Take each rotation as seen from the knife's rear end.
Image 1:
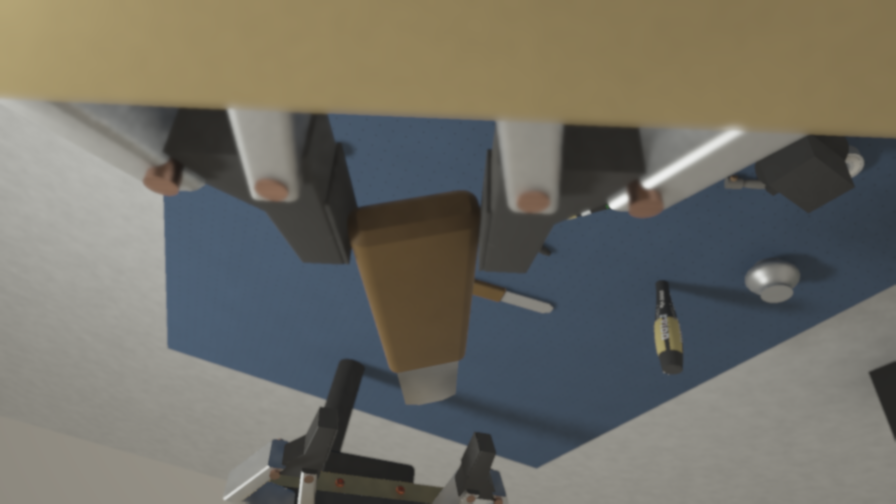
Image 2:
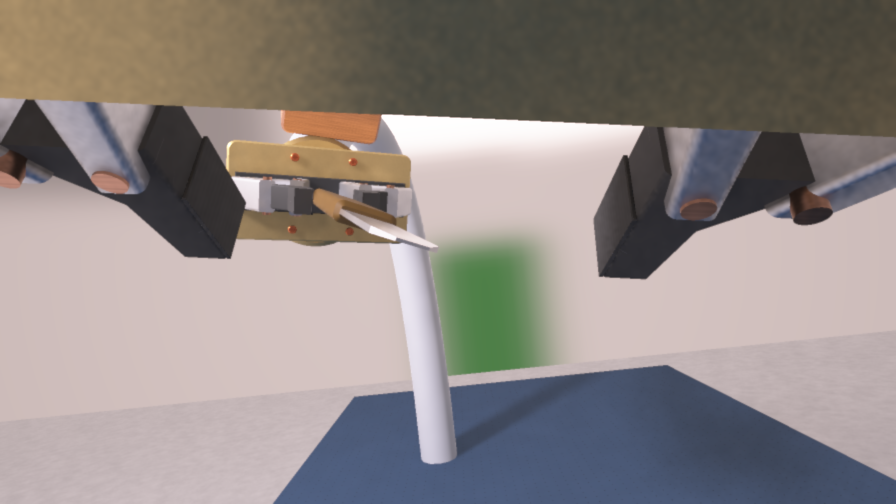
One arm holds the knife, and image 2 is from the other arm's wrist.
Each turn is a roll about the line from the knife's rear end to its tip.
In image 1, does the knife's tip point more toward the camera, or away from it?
away
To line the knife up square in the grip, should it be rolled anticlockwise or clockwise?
clockwise
